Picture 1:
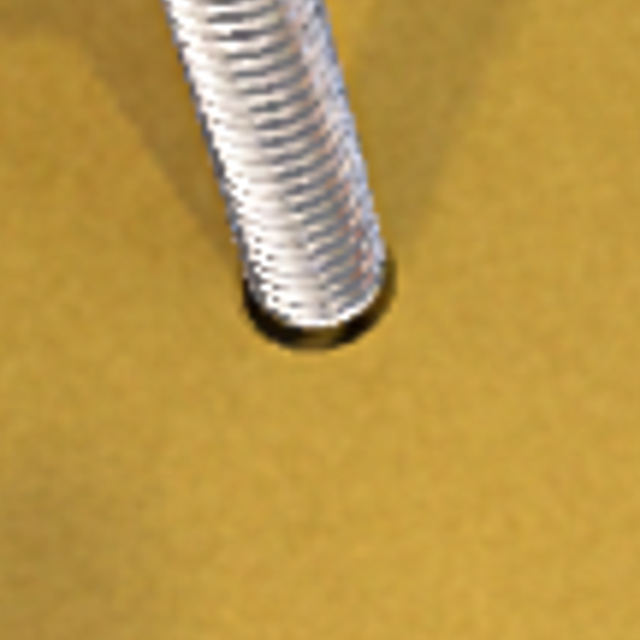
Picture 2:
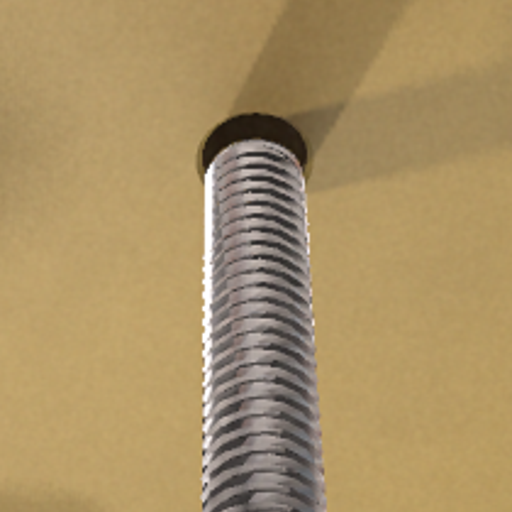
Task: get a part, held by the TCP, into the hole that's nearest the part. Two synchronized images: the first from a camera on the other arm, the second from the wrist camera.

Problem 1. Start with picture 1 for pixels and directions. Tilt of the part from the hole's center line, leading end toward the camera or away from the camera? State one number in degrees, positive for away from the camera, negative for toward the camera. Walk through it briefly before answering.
Leading end at (318, 273)
30 mm back along its center line: (260, 62)
If it were straight, that would be at (260, 62)
The difference has a component of 0.0 px toward the camera
At about 10.43 px/mm, that's 0.0 / 10.43 = 0.0 mm
Its rear end leans asin(0.0 / 30) = 0° that way
Answer: 0

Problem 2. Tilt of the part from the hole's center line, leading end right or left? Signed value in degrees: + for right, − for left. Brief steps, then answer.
Leading end at (318, 273)
30 mm back along its center line: (260, 62)
If it were straight, that would be at (260, 62)
The difference has a component of 0.0 px right
At about 12.98 px/mm, that's 0.0 / 12.98 = 0.0 mm
Its rear end leans asin(0.0 / 30) = 0° that way
Answer: 0

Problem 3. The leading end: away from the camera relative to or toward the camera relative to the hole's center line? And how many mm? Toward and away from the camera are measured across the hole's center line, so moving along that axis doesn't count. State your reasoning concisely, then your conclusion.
Picture 1: leading end at (318, 273), hole at (315, 282)
Picture 2: leading end at (254, 177), hole at (254, 161)
Let g be the gap along the axis, d the offset away from picture 1's camera, and s the offset to the right in picture 1
s ≈ 0.4 mm
In picture 1 it looks 0.7 mm out along the axis: 0.56 g + 0.83 d = 0.7
In picture 2 it looks 1.8 mm out along the axis: 0.59 g - 0.6 d + 0.54 s = 1.8
Solving: g = 2.1 mm, d = -0.6 mm
Answer: 0.6 mm toward
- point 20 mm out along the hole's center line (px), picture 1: (278, 148)
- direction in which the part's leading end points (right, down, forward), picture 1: [0.00, 0.45, 0.89]
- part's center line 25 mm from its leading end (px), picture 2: (258, 320)
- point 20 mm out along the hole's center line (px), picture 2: (257, 271)
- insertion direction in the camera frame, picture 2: [0.01, -0.73, 0.68]
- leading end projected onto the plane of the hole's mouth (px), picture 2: (254, 166)
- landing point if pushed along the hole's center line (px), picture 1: (321, 286)
